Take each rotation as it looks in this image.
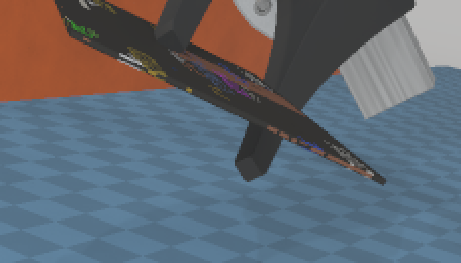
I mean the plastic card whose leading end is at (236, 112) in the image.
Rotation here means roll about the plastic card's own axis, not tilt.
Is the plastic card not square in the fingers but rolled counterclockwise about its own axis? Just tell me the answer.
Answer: Yes
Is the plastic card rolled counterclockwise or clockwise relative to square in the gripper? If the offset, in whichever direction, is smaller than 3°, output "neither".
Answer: Counterclockwise
